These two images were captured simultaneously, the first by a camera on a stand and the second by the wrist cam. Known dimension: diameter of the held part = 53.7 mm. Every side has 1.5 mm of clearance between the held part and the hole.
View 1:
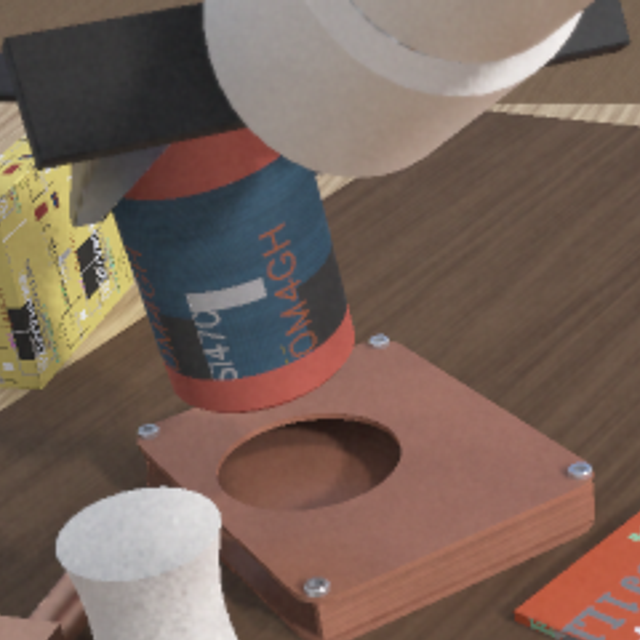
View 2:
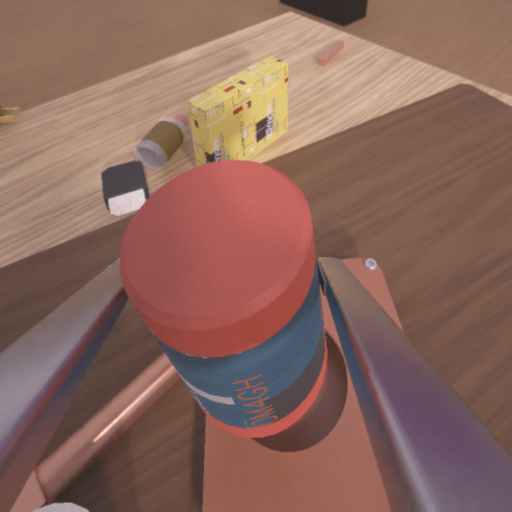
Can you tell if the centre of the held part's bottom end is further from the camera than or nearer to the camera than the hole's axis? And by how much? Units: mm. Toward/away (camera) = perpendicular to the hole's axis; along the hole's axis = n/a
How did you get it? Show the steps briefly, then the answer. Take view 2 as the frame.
View 2: bottom at (259, 352), hole at (286, 373)
View 1: bottom at (263, 362), hole at (308, 459)
Let g be the gap along the axis, d the offset away from view 2's camera, and s the offset to the right in view 2
s ≈ -11.6 mm
In view 2 it looks 6.4 mm out along the axis: 0.36 g + 0.93 d + 0.07 s = 6.4
In view 1 it looks 29.1 mm out along the axis: 0.86 g + 0.47 d + 0.18 s = 29.1
Solving: g = 40.6 mm, d = -8.0 mm
So: 8.0 mm nearer
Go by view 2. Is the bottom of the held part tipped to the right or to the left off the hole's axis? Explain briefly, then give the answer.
Bottom at (259, 352)
50 mm back along its center line: (235, 284)
If it were straight, that would be at (254, 280)
The difference has a component of 18.5 px to the left
At about 3.09 px/mm, that's 18.5 / 3.09 = 6.0 mm
Its top leans asin(6.0 / 50) = 7° that way, so its bottom points to the right
So: Right
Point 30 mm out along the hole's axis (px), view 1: (294, 371)
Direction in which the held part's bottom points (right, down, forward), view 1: [0.24, 0.73, 0.64]
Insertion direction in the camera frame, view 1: [0.15, 0.79, 0.60]
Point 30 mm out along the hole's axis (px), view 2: (287, 342)
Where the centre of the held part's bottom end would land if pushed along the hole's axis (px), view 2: (262, 393)
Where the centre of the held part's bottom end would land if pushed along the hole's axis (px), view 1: (284, 483)
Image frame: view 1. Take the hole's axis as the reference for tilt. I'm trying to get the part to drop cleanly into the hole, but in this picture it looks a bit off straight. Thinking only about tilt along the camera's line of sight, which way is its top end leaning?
Toward the camera
